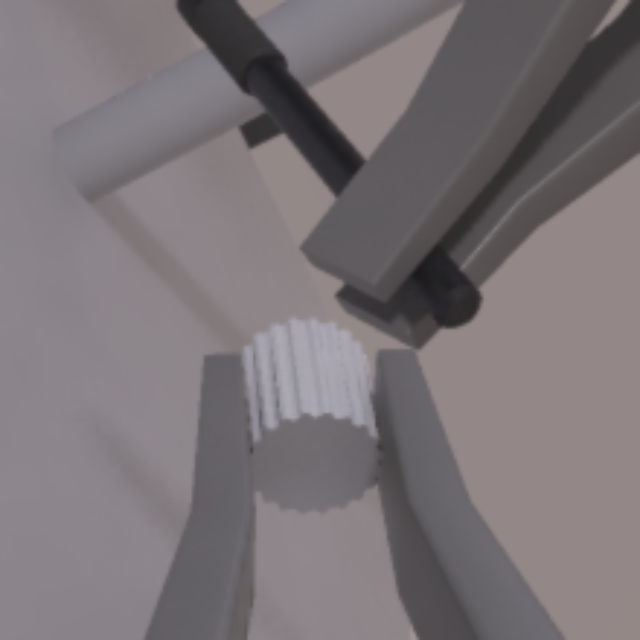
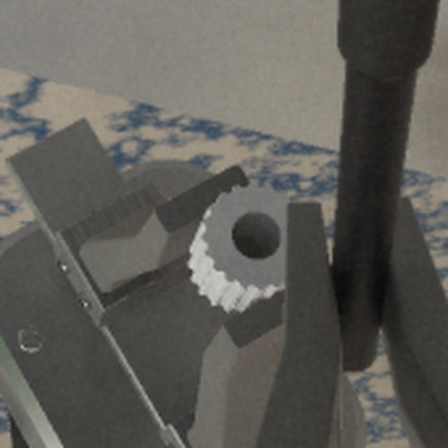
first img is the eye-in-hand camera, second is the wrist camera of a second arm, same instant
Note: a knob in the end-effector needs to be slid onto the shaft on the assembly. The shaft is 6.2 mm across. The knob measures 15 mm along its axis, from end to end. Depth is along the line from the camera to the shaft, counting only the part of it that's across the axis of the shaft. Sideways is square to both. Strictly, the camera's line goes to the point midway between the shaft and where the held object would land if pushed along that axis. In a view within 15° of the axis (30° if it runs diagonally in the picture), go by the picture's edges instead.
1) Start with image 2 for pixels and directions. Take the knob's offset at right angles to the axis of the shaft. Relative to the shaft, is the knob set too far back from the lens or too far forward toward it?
Too far back from the lens, 17.1 mm.
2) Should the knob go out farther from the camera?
No
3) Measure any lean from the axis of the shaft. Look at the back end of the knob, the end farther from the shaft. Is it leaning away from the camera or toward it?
Away
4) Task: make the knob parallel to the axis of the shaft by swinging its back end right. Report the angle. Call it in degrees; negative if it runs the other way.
11
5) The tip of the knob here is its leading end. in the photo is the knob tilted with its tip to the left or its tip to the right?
right
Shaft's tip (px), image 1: (462, 312)
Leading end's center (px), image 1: (301, 368)
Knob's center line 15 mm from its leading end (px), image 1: (314, 463)
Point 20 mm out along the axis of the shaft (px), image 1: (554, 422)
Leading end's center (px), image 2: (256, 235)
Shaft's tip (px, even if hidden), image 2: (350, 353)
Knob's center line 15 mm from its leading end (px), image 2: (239, 262)
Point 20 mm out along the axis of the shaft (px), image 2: (343, 418)
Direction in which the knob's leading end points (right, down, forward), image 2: [0.09, -0.32, -0.94]
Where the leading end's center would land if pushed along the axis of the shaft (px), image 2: (256, 226)
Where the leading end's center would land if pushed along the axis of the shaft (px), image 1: (292, 355)
